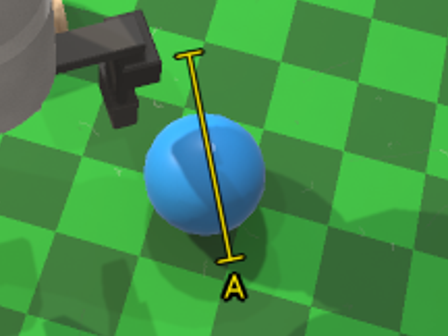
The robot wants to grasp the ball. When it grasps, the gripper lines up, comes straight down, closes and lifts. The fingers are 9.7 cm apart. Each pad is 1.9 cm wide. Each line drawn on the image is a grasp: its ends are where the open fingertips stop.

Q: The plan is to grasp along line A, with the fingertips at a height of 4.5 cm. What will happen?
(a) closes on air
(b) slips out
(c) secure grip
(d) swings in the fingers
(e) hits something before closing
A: b
